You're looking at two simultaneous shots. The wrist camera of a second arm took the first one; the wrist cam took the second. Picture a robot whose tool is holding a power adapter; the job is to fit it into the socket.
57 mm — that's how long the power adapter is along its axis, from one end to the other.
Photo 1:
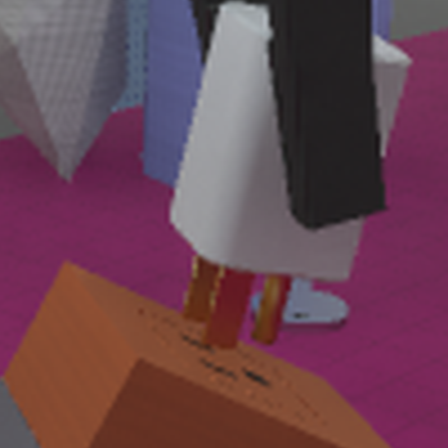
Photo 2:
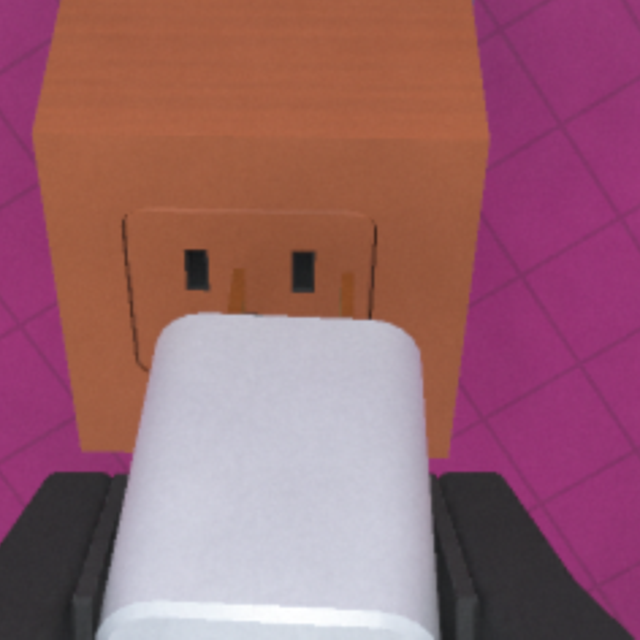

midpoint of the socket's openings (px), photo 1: [230, 366]
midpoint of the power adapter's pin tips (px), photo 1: [233, 337]
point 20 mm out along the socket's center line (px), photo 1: [285, 270]
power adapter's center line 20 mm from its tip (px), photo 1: [260, 234]
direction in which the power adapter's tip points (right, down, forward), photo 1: [-0.22, 0.90, 0.38]
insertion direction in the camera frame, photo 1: [-0.47, 0.84, 0.26]
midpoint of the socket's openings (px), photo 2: [250, 298]
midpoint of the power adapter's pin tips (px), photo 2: [292, 327]
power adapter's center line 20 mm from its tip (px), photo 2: [285, 440]
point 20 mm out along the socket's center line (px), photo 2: [243, 442]
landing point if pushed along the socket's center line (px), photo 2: [293, 299]
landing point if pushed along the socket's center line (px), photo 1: [222, 356]

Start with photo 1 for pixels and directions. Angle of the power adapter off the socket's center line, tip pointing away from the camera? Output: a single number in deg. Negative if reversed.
9

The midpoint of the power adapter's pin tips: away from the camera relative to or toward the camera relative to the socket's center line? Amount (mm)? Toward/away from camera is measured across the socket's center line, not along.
4.7 mm away

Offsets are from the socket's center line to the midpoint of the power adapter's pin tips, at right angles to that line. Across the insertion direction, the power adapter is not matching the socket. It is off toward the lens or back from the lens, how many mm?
Back from the lens, 4.7 mm.

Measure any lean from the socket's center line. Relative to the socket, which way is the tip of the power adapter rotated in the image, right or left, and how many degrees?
Right, 14 degrees

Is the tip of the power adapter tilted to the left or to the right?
The tip is tilted to the right.

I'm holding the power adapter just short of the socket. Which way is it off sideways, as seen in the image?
Left.

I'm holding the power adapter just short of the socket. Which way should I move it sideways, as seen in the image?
Right.
